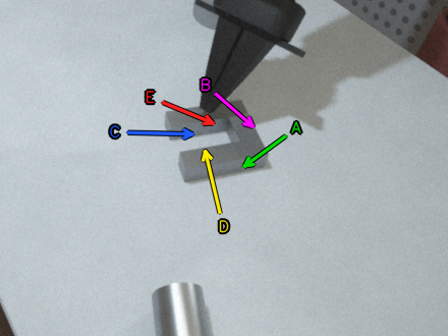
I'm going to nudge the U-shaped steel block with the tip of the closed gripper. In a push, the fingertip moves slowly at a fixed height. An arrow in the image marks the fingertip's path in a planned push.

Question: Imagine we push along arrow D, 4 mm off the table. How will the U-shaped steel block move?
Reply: It slides, and turns clockwise by about 20° (seen from above).
